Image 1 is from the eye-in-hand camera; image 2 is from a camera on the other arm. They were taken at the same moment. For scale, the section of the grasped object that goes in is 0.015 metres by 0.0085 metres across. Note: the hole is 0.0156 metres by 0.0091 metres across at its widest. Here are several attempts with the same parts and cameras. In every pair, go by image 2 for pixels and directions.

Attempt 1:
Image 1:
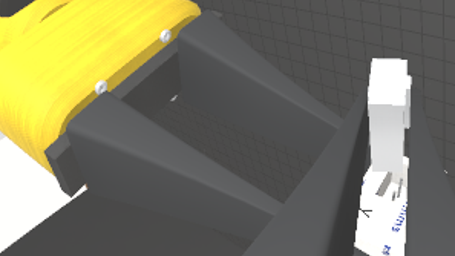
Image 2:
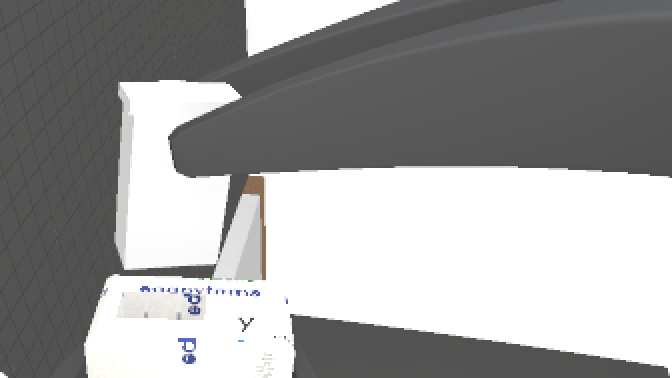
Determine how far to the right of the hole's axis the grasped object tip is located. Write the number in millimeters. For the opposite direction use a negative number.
+1
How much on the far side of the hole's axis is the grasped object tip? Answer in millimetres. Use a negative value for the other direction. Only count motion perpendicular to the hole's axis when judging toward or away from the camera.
-4
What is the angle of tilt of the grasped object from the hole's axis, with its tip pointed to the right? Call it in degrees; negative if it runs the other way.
-5
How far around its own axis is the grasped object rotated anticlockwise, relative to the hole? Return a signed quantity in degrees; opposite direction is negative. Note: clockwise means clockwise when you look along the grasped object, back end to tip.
+19
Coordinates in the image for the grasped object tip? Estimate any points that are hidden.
(165, 253)
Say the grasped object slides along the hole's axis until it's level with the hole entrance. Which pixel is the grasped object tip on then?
(165, 318)

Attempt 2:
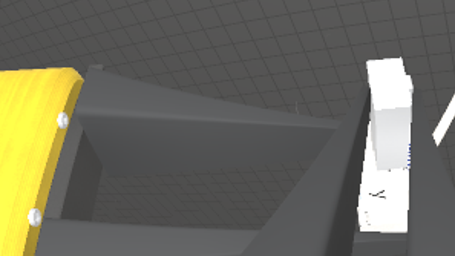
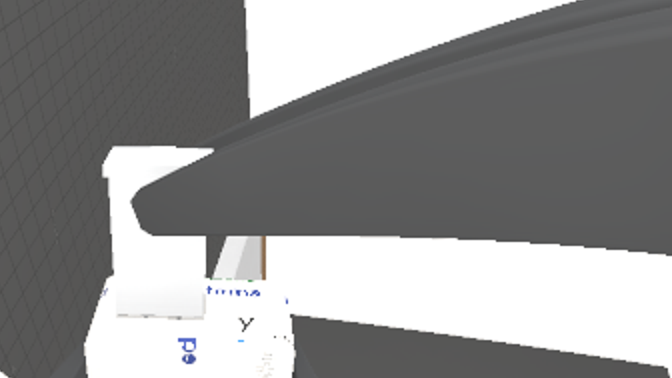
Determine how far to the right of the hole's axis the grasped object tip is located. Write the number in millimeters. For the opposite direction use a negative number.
0
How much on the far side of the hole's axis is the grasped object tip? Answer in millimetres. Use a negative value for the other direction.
0
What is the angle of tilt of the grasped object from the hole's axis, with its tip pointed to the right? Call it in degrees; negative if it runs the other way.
0
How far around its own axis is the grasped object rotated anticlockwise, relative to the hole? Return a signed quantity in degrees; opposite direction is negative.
0
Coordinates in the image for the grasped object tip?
(161, 304)
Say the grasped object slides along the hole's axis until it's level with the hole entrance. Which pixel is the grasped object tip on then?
(161, 304)

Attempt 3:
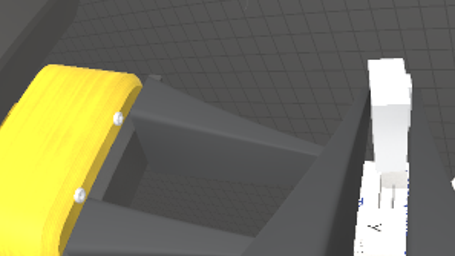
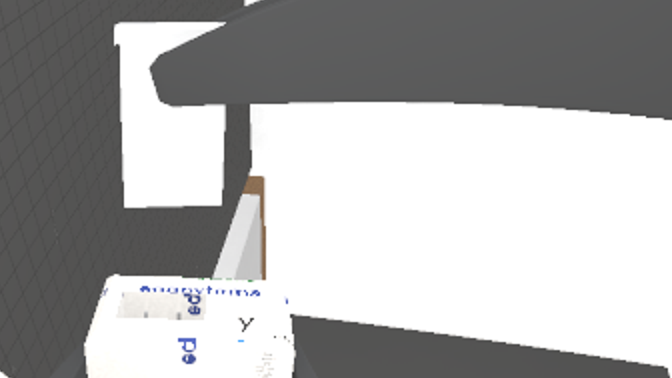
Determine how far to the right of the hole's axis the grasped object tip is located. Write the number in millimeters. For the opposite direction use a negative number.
+2
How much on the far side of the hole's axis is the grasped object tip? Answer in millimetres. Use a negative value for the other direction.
-1
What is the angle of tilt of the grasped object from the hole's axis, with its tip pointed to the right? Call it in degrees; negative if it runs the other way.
0
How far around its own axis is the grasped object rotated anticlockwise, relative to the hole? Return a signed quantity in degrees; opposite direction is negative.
+8
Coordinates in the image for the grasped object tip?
(171, 197)
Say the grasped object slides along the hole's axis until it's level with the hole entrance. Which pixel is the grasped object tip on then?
(172, 309)

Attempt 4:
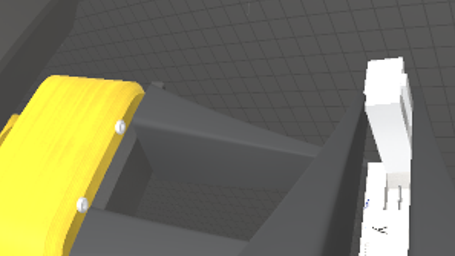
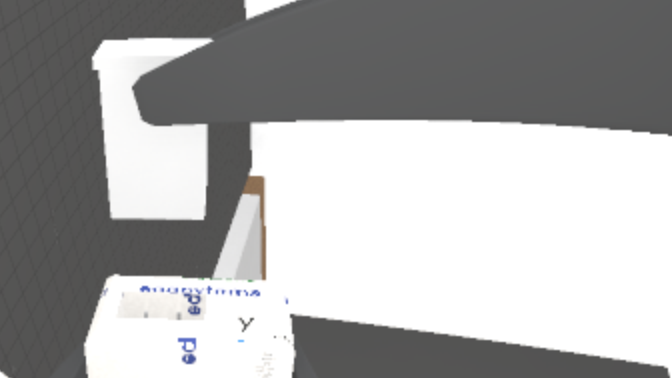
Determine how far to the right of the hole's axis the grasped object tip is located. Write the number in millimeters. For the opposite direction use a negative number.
0
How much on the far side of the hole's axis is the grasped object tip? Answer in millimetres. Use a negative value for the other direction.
+2
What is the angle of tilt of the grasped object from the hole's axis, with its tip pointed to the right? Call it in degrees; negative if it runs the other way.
+1
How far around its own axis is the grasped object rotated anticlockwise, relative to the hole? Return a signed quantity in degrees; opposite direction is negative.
0
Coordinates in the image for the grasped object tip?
(160, 206)
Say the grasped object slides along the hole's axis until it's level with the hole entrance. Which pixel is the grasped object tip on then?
(161, 300)
